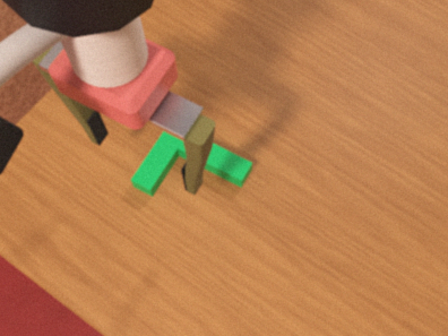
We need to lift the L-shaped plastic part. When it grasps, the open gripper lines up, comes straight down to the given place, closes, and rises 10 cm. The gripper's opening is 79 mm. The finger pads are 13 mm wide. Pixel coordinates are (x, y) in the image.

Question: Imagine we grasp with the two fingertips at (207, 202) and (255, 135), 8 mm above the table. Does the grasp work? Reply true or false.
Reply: true
